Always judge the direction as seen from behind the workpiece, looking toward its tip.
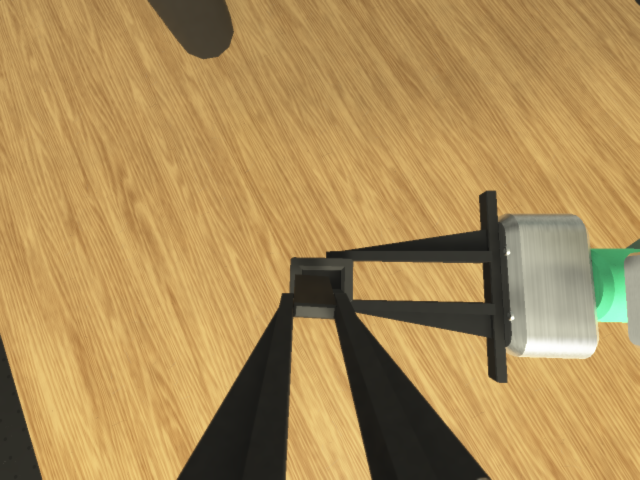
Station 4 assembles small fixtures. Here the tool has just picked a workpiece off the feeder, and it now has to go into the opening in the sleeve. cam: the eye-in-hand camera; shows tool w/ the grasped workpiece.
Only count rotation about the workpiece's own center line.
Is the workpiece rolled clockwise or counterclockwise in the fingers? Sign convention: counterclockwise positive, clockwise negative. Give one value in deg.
-4
